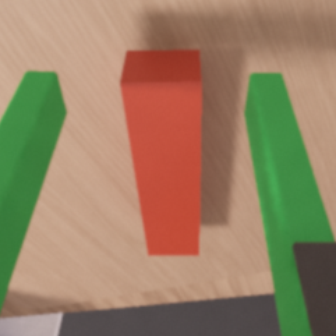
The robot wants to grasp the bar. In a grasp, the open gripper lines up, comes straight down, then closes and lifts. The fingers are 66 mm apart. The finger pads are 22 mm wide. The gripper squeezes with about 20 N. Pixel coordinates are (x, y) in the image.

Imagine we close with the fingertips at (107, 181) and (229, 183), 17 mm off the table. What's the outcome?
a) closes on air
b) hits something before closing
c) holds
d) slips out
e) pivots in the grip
c
